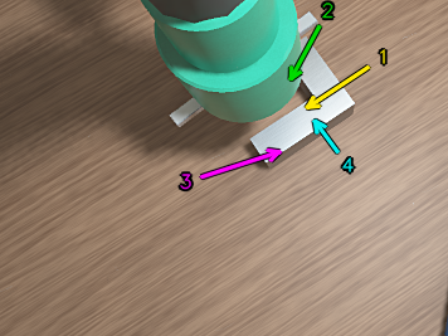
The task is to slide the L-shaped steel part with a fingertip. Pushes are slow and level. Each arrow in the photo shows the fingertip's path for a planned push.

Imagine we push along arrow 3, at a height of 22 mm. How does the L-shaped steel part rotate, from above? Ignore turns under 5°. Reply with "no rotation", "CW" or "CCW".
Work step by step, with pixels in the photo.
The push goes from [201, 176] to [279, 152].
In the photo, it goes mostly right.
The center of mass is at [306, 106].
The push's line passes below the center of mass.
Pushing right, below the center of mass, turns it counterclockwise.
Answer: CCW
